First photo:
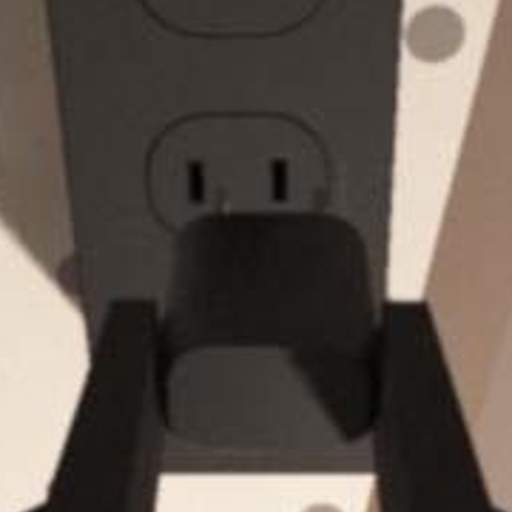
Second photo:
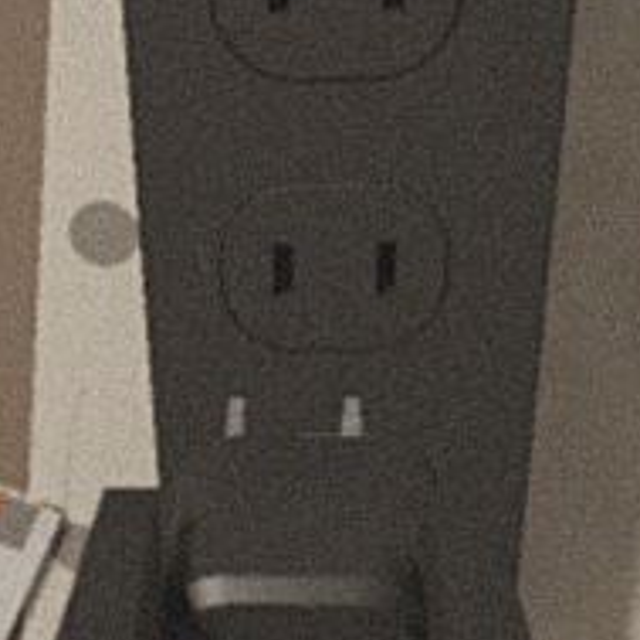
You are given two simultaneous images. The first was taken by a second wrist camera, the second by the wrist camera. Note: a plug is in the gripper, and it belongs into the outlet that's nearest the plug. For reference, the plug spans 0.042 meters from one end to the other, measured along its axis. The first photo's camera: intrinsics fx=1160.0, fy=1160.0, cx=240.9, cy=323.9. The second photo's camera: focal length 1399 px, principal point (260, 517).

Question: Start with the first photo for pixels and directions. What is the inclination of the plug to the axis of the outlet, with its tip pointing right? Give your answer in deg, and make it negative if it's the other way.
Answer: 0
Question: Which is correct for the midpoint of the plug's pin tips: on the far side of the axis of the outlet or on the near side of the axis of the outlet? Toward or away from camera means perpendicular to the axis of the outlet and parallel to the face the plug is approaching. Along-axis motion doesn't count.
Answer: near side
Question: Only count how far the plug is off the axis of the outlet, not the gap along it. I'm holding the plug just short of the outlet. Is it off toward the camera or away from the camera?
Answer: It's off toward the camera.
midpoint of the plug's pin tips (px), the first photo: (269, 206)
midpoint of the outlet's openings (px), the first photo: (237, 181)
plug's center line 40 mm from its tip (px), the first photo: (268, 390)
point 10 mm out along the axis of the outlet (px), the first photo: (235, 212)
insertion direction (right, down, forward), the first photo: [0.02, -0.56, 0.83]
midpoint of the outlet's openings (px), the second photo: (334, 270)
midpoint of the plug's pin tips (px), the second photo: (294, 421)
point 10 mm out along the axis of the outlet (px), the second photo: (336, 306)
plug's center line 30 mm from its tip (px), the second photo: (293, 583)
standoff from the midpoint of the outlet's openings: 23 mm
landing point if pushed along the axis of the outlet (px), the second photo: (294, 329)
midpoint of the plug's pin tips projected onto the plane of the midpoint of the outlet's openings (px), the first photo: (269, 133)
